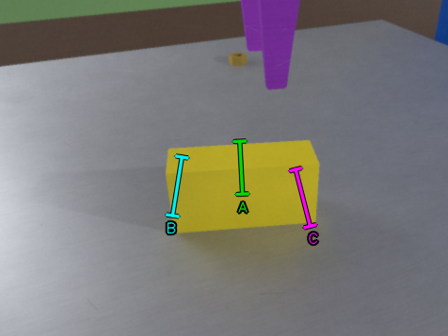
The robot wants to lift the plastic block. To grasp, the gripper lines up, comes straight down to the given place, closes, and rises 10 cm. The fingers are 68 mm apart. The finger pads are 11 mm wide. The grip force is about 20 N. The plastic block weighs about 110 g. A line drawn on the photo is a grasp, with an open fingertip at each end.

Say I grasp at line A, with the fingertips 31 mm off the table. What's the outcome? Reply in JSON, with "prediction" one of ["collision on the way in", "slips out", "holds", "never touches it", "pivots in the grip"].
{"prediction": "holds"}
